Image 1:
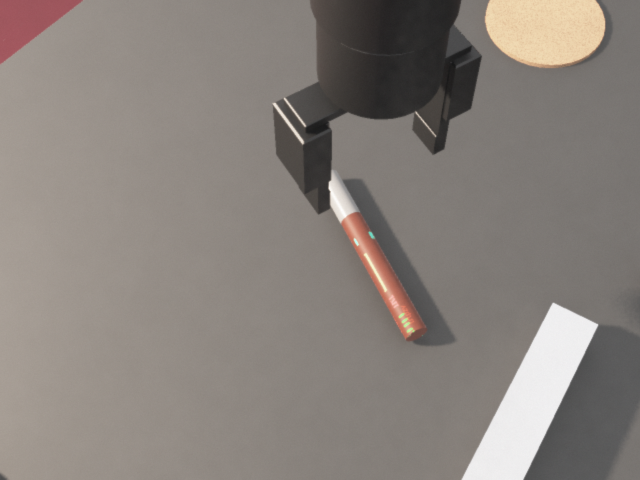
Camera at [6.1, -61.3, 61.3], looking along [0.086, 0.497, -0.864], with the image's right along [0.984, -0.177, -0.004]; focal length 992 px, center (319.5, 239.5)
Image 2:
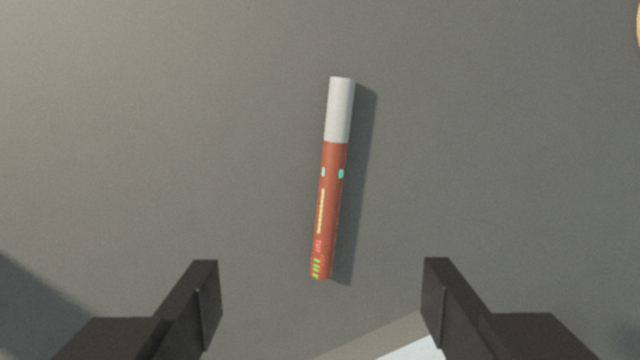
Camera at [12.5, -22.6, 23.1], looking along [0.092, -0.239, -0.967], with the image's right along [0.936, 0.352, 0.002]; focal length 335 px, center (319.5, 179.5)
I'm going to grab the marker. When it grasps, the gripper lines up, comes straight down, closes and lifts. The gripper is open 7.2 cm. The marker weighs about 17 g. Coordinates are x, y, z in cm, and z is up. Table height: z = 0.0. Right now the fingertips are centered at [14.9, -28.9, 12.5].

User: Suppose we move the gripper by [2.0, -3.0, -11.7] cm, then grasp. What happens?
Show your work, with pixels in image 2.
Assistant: Open fingertips: [281, 238] and [380, 237]
Their height above the table: 0.8 cm
Way in: clear.
The fingers overlap it by 0.8 cm from their tips.
Width at the pads: 1.6 cm
Once gripped, the pads press on it about 5° from head-on.
Weight: about 17 g
Center of mass: [331, 183], 4.2 cm horizontally from the middle of where it's gripped
The pads can hold that.
Answer: It's held firmly, and lifts cleanly.

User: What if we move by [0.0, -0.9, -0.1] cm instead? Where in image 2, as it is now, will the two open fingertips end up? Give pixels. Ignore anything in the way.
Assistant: [214, 306] and [410, 304]

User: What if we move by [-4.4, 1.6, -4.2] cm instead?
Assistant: [164, 175] and [322, 174]

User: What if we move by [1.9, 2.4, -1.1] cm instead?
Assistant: [294, 232] and [484, 230]

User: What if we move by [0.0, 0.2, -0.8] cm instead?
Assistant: [228, 270] and [417, 268]

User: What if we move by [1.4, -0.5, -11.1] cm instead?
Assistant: [284, 208] and [389, 207]

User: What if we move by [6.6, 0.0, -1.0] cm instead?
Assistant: [384, 324] and [562, 322]

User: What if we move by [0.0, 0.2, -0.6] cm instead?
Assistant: [226, 273] and [419, 271]
